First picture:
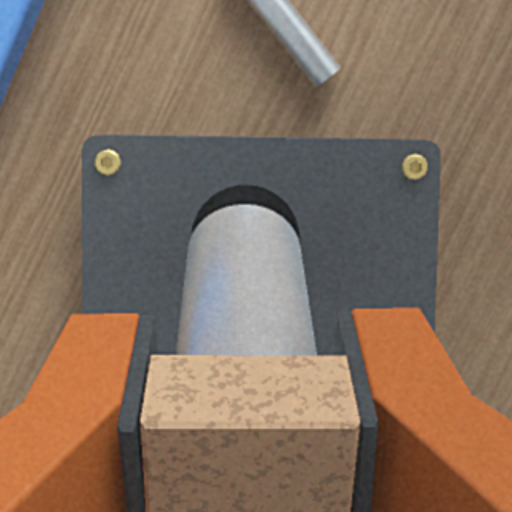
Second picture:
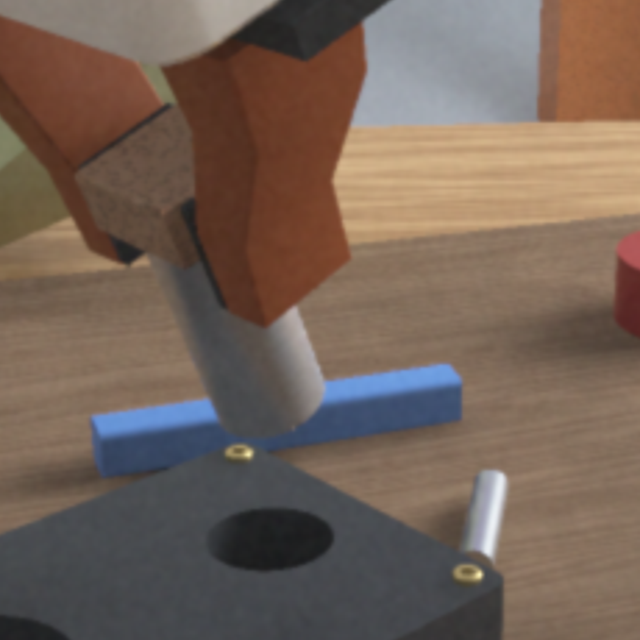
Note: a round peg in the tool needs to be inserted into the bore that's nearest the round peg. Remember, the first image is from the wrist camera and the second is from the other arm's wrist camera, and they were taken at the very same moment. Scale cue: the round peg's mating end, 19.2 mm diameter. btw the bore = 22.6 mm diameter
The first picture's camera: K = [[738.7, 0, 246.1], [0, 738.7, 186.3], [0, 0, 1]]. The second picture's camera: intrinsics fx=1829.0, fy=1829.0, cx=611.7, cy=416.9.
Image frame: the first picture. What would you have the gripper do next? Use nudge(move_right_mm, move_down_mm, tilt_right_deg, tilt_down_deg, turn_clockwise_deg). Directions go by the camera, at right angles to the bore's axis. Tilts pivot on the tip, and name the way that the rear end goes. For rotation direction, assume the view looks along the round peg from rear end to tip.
nudge(0.1, 1.8, -1, -21, 0)
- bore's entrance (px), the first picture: x=245, y=239
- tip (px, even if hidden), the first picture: x=244, y=252
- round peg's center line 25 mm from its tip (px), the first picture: x=245, y=343
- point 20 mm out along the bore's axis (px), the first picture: x=244, y=256
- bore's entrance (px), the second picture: x=269, y=538
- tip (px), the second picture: x=272, y=403
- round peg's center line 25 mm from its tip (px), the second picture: x=227, y=292
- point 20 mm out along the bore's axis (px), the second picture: x=266, y=438
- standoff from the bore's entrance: 26 mm
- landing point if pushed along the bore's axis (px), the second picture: x=277, y=534
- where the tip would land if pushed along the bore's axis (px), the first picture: x=245, y=230
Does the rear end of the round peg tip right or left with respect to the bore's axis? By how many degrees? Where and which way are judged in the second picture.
15° left
